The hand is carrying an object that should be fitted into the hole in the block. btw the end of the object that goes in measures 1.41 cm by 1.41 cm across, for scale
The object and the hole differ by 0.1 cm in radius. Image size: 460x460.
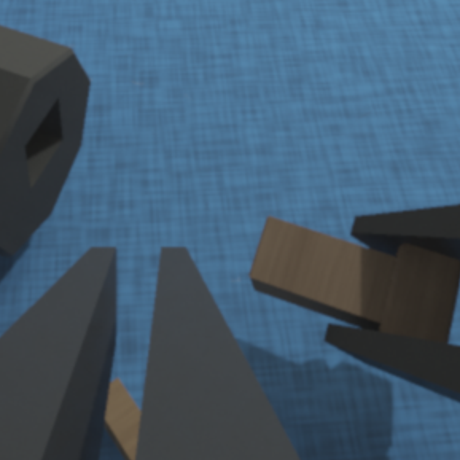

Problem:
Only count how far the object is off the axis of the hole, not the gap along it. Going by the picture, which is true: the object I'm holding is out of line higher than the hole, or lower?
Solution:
lower

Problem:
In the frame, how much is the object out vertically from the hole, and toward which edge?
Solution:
7 mm, toward the bottom edge

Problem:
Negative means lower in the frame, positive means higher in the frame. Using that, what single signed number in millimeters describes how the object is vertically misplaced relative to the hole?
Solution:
-7 mm

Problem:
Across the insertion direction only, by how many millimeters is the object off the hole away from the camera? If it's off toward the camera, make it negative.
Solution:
+9 mm

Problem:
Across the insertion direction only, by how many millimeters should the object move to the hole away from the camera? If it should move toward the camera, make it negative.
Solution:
-9 mm
